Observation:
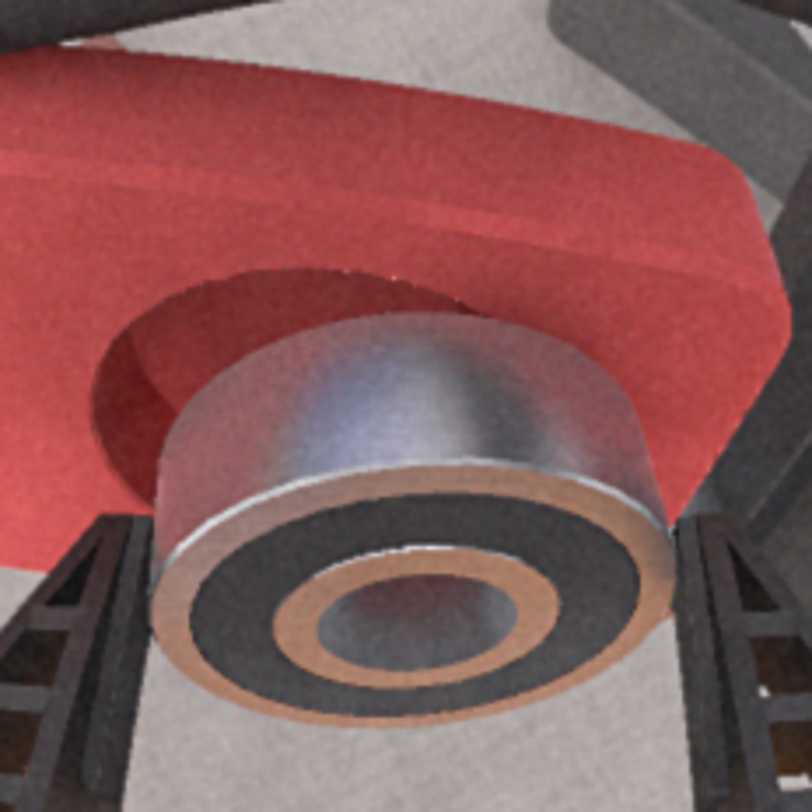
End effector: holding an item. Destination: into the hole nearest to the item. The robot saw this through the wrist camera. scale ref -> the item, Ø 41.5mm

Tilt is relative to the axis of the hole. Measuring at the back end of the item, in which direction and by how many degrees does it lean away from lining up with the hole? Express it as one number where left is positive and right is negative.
-7.1°
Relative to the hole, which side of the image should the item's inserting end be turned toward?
Right
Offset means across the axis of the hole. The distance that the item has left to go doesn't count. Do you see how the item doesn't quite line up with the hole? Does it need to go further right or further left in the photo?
It needs to go further left.
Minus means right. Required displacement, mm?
6.8 mm
